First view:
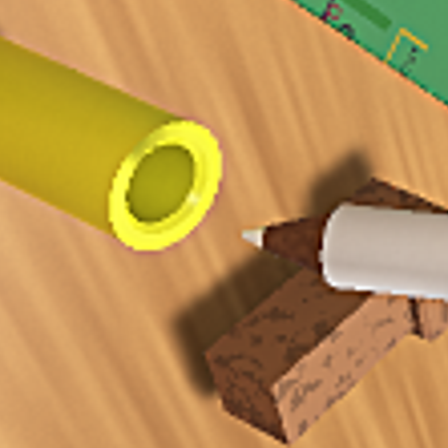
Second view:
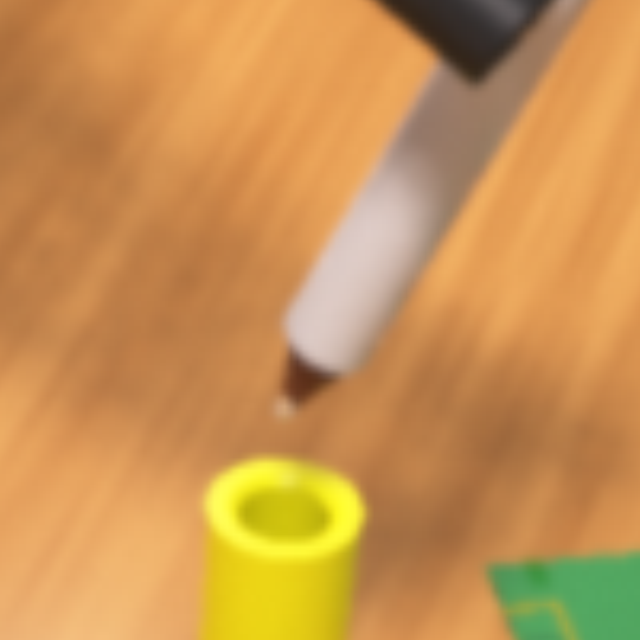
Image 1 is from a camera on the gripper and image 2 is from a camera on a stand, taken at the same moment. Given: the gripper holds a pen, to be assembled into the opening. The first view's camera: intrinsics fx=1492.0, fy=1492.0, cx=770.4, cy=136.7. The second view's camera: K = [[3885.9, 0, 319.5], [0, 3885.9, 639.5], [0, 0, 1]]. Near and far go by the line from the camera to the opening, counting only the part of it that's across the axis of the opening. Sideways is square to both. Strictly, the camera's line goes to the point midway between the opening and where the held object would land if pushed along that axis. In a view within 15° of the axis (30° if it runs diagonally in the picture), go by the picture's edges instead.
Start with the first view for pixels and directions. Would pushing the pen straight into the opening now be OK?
Not yet. Tilt the pen's rear end 18 deg toward the bottom of the picture and 10 deg nearer to the camera, pivoting on its leading end. Shift the pen 1.2 mm toward the top of the picture. Then slide it straight in.
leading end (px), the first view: [244, 235]
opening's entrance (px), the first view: [167, 186]
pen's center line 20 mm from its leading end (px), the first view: [421, 254]
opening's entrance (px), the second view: [285, 508]
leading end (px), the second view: [282, 414]
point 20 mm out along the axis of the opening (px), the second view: [299, 344]
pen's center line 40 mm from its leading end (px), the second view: [460, 119]
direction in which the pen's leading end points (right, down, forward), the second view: [-0.40, 0.62, 0.68]
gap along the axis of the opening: 12.0 mm
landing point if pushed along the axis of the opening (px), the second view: [274, 511]
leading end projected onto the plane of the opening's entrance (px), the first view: [164, 196]

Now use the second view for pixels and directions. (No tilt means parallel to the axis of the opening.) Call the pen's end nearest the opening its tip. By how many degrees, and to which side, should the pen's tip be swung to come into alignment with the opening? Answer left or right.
20 degrees, right

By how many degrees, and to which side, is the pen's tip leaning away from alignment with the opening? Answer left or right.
20 degrees, left

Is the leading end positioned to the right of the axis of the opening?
no

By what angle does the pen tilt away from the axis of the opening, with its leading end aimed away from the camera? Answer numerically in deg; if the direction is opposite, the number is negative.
6

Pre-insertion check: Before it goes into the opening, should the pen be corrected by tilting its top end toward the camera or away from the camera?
Its top end should be tilted 6° away from the camera.
